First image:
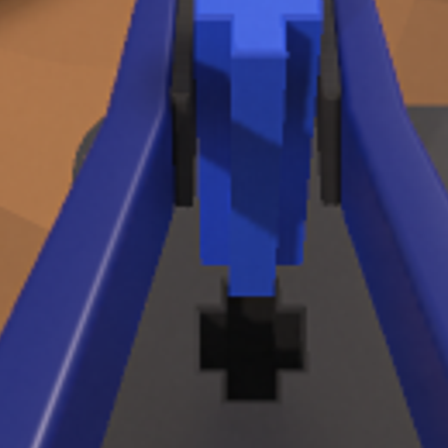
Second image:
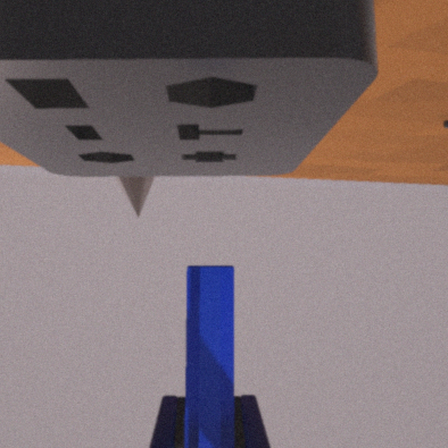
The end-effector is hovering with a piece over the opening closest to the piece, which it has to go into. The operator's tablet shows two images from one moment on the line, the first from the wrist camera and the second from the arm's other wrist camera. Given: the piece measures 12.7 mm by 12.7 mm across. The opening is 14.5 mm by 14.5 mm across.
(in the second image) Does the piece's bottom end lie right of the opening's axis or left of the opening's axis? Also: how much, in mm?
Left, 0.1 mm
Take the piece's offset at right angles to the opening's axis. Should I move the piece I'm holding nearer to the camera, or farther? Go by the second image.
I should move it nearer.
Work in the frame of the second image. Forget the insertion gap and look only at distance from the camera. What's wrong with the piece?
Too far from the camera.
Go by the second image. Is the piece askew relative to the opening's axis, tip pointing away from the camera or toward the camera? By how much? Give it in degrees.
0.0°
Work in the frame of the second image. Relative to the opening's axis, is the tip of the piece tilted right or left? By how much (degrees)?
Right, 0.6°
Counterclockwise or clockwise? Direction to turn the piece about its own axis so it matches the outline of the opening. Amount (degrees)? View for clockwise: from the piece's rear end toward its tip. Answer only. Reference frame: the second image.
0.0°
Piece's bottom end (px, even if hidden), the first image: (251, 242)
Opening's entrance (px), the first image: (250, 339)
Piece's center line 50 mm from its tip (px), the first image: (256, 43)
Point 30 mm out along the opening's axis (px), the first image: (250, 251)
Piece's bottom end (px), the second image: (210, 265)
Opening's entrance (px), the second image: (209, 157)
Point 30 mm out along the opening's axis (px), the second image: (210, 264)
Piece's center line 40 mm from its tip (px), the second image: (209, 418)
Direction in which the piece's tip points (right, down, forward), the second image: [0.01, -0.99, 0.16]
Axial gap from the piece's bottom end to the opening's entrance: 30.2 mm
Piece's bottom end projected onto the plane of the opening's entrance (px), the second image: (209, 157)
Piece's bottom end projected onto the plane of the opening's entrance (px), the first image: (251, 332)
